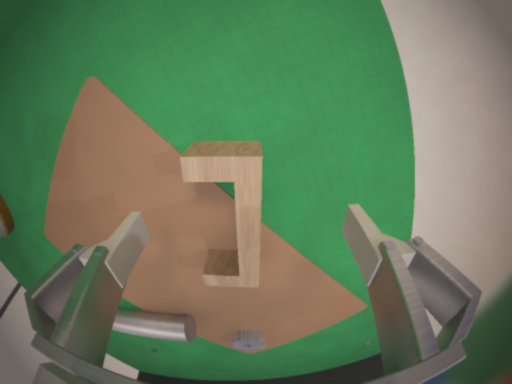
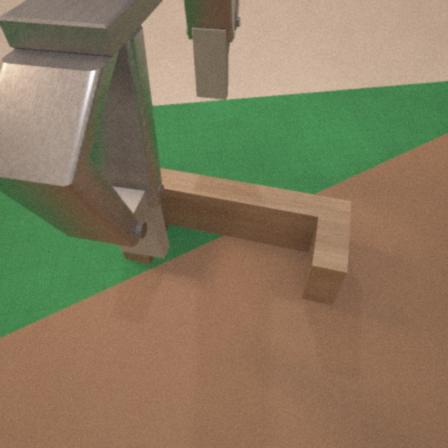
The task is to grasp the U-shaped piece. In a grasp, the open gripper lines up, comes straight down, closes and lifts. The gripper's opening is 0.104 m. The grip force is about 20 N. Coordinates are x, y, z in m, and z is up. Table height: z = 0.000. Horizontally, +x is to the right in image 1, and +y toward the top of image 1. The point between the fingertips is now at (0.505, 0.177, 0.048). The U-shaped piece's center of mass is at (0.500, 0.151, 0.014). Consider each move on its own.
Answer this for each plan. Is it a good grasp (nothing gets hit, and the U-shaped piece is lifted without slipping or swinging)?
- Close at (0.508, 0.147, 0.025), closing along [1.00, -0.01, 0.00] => Yes
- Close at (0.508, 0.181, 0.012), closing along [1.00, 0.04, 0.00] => Yes
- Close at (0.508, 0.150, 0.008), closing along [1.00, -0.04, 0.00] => Yes
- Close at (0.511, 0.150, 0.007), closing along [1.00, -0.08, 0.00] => Yes
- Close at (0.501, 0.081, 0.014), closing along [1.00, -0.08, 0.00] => No
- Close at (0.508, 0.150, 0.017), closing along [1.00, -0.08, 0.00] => Yes
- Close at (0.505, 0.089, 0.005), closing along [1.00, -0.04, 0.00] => No
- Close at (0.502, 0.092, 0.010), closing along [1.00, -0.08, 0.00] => No
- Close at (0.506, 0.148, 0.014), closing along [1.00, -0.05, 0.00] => Yes
